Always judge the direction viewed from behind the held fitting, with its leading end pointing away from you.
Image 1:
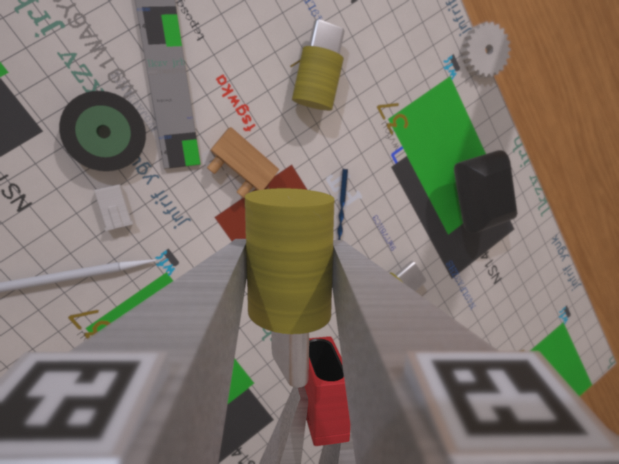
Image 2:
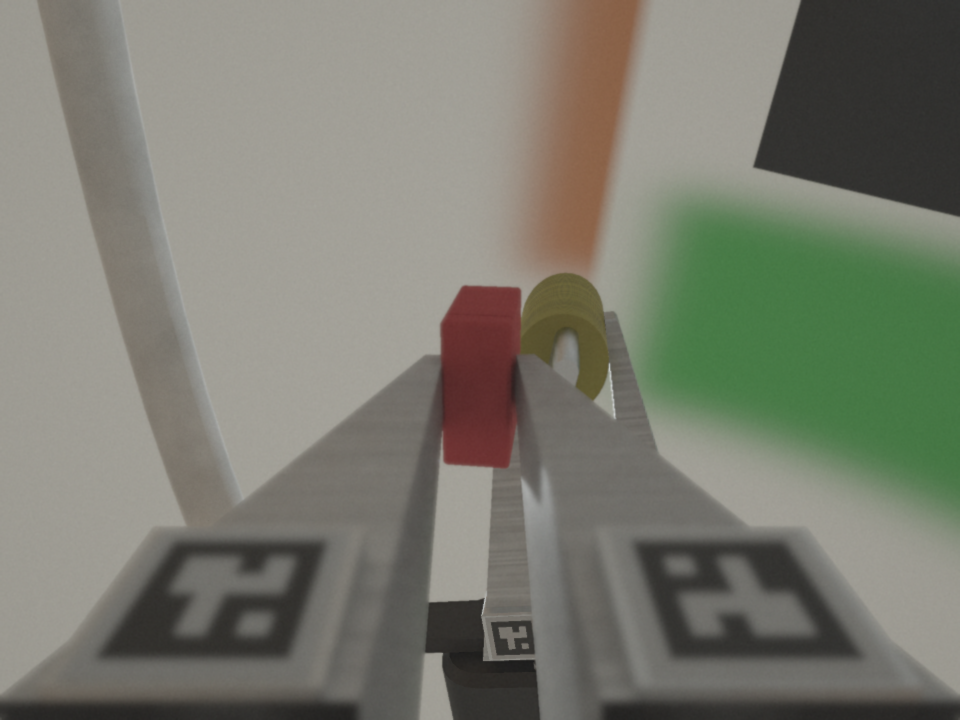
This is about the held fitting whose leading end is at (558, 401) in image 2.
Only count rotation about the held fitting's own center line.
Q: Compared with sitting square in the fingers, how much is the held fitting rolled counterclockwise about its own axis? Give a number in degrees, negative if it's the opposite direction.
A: 19

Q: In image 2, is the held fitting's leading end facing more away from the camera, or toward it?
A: toward
